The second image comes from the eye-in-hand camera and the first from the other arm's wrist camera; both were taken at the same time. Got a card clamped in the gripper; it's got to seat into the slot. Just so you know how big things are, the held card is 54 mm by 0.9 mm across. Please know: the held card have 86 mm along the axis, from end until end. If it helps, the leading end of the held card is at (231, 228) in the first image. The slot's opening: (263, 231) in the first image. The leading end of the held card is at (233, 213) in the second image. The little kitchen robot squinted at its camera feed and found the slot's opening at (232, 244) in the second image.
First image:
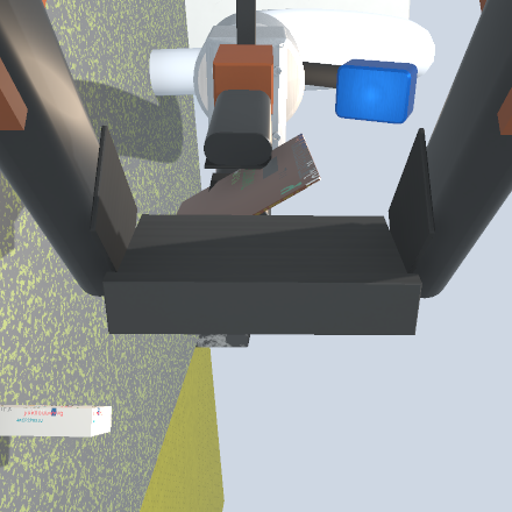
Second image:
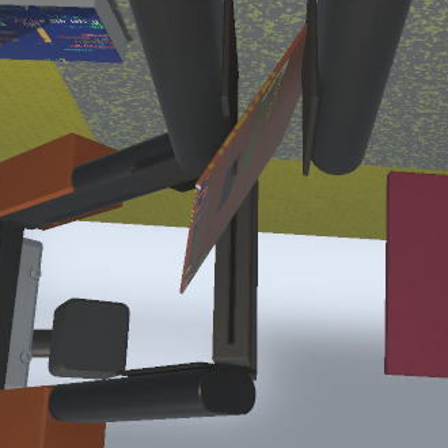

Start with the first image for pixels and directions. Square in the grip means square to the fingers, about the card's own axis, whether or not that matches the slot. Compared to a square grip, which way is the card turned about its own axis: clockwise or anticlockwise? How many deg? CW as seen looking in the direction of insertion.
clockwise, 30°
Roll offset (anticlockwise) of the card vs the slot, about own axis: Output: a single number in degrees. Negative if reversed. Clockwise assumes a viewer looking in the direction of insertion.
-30
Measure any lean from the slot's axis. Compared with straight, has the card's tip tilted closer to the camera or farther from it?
Closer to the camera.
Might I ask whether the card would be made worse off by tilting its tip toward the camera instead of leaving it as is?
Yes
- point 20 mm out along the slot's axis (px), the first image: (263, 203)
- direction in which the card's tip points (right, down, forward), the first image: [0.01, 0.34, -0.94]
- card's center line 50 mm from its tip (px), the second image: (255, 143)
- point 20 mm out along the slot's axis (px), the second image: (229, 222)
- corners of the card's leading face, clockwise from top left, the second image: (277, 142), (279, 144), (185, 290), (182, 288)
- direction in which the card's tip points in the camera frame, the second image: [-0.14, 0.36, 0.92]
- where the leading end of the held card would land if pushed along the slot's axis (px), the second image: (233, 215)
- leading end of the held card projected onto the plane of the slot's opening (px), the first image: (231, 231)
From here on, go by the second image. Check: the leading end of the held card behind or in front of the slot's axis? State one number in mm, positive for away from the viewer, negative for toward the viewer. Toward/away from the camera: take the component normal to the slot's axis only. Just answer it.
8.3
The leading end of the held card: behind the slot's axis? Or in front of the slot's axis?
behind
